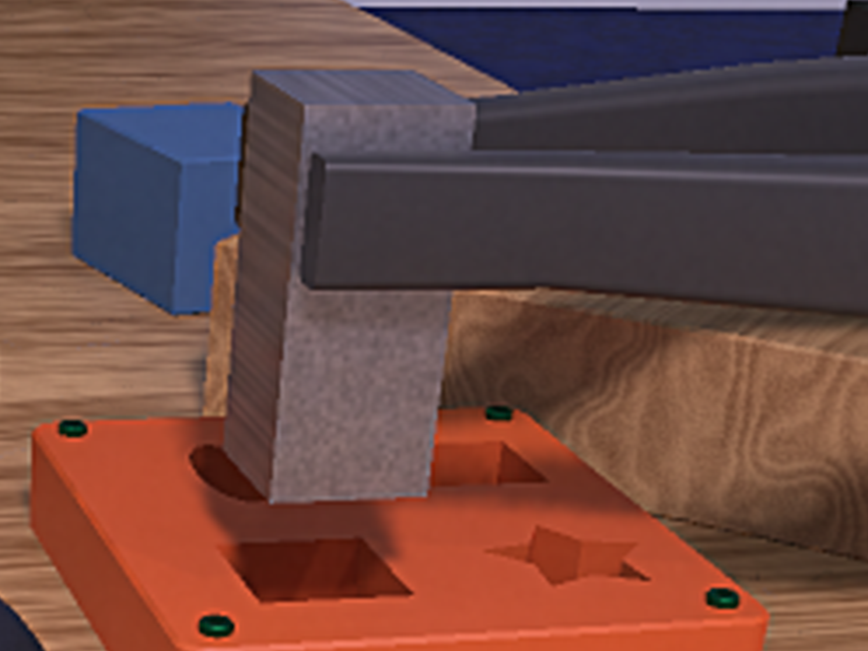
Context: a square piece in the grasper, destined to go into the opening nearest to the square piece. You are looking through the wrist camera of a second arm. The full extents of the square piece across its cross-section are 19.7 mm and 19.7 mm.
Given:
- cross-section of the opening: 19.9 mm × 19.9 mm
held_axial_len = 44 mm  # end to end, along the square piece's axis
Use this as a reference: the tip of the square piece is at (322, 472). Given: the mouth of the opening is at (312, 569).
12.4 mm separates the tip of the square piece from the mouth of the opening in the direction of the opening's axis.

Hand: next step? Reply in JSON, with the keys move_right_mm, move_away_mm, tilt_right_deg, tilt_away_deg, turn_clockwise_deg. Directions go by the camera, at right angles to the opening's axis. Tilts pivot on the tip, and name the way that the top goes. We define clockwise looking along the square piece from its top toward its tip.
{"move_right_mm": 0.0, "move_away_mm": 0.0, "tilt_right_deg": 0, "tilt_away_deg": 0, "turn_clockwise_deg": 0}
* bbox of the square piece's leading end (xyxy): [222, 443, 426, 503]
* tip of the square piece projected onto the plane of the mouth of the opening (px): (312, 569)
